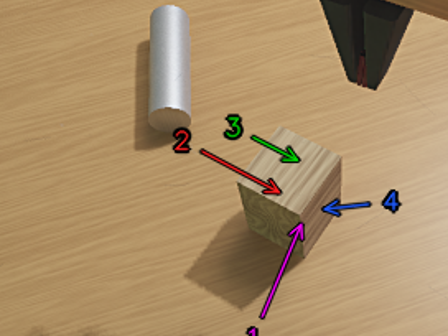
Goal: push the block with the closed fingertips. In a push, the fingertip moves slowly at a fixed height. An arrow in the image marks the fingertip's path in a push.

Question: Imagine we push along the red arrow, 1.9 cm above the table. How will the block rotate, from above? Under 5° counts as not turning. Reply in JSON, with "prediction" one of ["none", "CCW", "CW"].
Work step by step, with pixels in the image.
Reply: The push goes from [202, 151] to [278, 192].
In the image, it goes mostly right.
The center of mass is at [292, 194]. Projected to the push's height, it's at [293, 200].
The push's line passes through the center of mass.
Pushing right, through the center of mass, slides it with almost no turn.
Answer: {"prediction": "none"}
